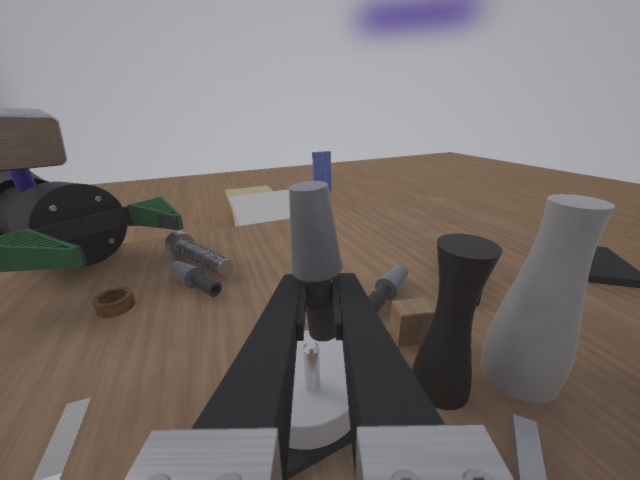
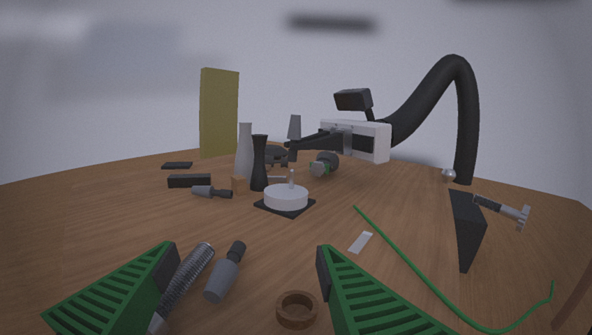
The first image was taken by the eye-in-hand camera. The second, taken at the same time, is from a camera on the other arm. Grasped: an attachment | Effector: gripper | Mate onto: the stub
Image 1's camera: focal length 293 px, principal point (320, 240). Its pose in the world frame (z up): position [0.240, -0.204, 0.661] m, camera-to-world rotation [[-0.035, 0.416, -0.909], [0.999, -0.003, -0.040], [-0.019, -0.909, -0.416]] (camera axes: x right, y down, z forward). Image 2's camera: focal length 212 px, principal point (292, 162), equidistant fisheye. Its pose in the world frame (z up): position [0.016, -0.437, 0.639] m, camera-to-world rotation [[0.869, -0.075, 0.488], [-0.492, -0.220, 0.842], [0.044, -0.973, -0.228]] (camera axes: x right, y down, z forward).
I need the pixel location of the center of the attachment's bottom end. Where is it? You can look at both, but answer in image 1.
(323, 331)
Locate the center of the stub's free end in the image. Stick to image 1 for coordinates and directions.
(311, 345)
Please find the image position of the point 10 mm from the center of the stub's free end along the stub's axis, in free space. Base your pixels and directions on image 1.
(310, 326)
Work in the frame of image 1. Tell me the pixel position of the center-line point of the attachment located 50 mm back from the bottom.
(311, 213)
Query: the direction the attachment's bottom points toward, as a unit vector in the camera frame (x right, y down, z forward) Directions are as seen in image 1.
[0.09, 0.91, 0.41]
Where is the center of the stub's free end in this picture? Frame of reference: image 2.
(292, 169)
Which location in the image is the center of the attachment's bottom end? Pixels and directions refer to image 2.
(292, 161)
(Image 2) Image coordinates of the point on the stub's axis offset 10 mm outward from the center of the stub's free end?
(292, 162)
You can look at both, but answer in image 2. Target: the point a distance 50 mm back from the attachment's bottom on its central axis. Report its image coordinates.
(295, 122)
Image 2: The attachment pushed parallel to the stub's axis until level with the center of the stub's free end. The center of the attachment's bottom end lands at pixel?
(291, 168)
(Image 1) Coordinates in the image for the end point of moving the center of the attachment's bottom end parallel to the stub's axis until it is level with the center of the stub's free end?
(324, 349)
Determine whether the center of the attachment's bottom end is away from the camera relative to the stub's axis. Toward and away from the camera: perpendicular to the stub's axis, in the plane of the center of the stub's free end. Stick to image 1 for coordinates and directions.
No
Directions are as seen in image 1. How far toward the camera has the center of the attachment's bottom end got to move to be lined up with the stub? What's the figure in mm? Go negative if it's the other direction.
-2.7
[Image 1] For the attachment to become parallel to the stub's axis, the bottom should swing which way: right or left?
Left
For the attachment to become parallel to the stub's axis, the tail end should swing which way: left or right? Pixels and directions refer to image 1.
Right
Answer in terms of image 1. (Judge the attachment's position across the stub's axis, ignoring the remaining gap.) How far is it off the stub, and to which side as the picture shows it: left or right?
5.5 mm to the right
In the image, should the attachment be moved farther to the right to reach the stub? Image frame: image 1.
No
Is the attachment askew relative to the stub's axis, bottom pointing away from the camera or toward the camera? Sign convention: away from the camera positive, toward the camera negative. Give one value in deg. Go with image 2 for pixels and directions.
3
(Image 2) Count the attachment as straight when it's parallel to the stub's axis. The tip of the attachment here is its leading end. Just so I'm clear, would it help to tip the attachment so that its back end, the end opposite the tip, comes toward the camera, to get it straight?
No
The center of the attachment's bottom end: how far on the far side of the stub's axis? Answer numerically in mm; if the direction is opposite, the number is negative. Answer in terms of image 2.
6.0
